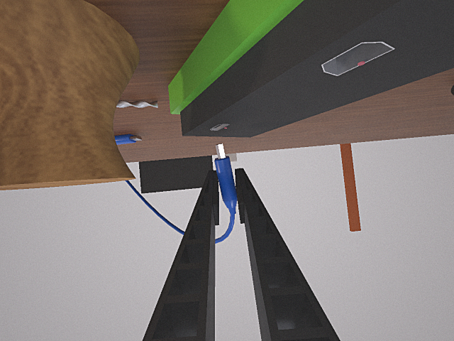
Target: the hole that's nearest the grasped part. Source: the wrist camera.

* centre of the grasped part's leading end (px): [218, 144]
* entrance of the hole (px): [218, 127]
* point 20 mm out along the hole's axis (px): [221, 158]
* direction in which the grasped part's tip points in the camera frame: [-0.20, -0.97, -0.14]
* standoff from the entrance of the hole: 10.4 mm
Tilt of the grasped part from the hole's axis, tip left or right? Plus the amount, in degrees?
left, 6 degrees
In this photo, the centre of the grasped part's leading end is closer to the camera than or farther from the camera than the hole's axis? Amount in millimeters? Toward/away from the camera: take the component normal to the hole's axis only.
Hard to tell from this view: probably between 2.0 mm closer and 9.0 mm farther. I'd look again from closer, or from another side.
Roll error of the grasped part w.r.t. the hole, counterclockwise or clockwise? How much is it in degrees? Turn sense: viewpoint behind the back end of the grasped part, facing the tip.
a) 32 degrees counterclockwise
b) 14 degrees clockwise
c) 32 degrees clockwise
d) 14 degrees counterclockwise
a
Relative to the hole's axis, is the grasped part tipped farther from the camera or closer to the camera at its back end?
farther
